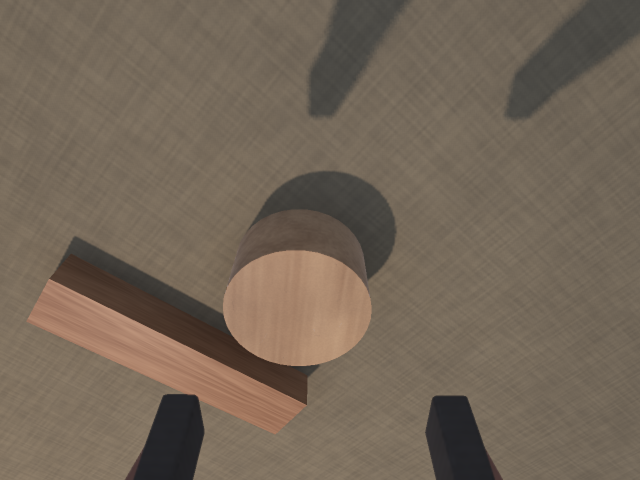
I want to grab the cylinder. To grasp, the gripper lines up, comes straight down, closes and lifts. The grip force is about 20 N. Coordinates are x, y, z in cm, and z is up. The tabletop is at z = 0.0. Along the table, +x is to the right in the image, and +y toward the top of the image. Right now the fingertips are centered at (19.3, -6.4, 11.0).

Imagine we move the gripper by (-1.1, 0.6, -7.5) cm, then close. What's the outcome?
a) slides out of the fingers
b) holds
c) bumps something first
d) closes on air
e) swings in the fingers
a

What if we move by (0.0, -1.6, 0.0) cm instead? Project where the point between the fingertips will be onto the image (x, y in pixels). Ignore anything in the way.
(315, 448)

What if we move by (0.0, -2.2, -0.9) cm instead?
(315, 435)
